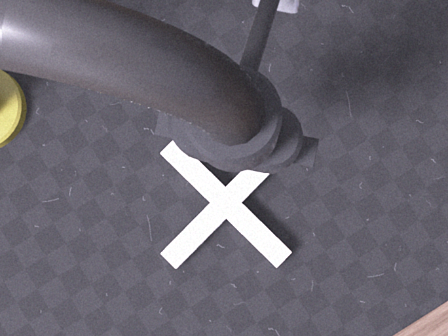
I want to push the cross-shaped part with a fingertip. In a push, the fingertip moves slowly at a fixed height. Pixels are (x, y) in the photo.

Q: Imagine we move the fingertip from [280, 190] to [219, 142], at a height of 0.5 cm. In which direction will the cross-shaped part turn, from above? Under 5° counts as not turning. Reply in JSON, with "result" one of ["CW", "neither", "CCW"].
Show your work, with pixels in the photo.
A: In the photo, it goes mostly left.
The center of mass is at [226, 203].
The push's line passes above the center of mass.
Pushing left, above the center of mass, turns it counterclockwise.
Answer: {"result": "CCW"}
